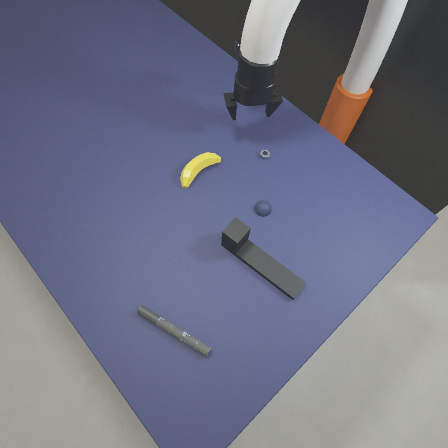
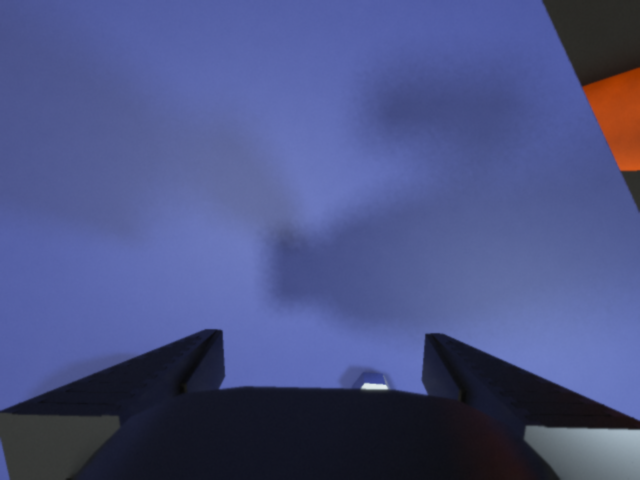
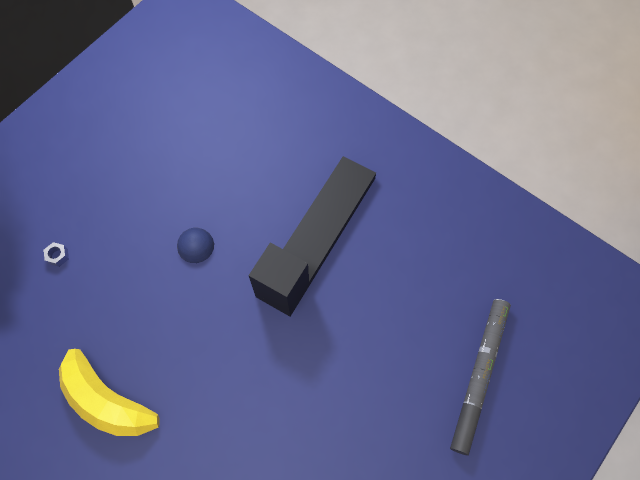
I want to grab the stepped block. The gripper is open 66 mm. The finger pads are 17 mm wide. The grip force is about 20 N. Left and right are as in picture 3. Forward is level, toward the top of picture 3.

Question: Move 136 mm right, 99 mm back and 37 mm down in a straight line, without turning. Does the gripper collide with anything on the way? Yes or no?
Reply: No
